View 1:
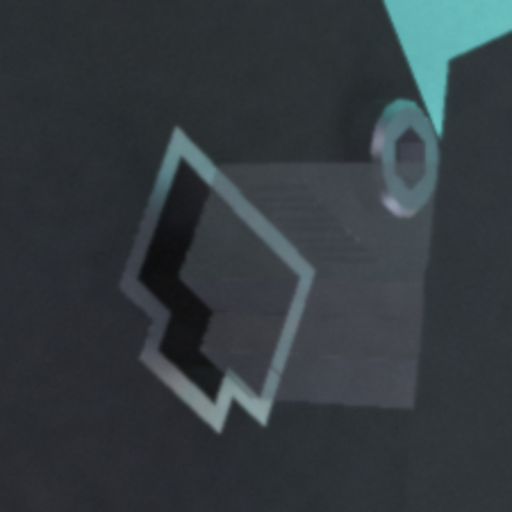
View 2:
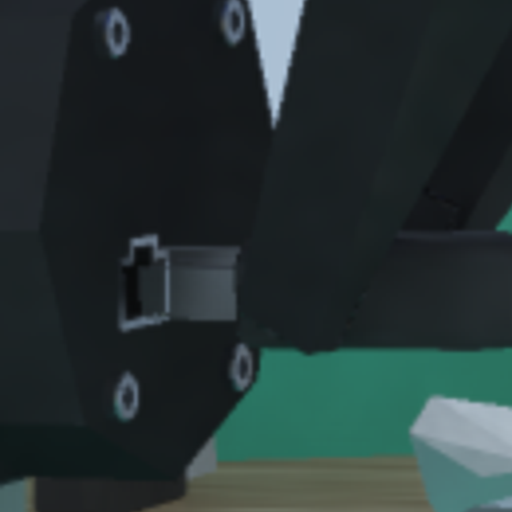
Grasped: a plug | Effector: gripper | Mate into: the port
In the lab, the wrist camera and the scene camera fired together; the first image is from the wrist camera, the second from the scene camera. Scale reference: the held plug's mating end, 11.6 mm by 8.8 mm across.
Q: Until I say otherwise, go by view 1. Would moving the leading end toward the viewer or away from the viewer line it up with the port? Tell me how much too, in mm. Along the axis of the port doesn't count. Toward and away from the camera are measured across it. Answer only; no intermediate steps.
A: 0.0 mm
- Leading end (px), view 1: (254, 279)
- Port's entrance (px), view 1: (220, 278)
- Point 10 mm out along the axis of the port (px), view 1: (396, 282)
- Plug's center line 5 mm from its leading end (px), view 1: (341, 281)
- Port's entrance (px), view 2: (144, 289)
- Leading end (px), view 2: (158, 289)
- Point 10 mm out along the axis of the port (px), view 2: (213, 290)
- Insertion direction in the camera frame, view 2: [-0.86, -0.06, 0.51]
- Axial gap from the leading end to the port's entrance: 2.0 mm
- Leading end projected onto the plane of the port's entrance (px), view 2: (144, 289)
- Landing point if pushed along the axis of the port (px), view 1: (220, 278)
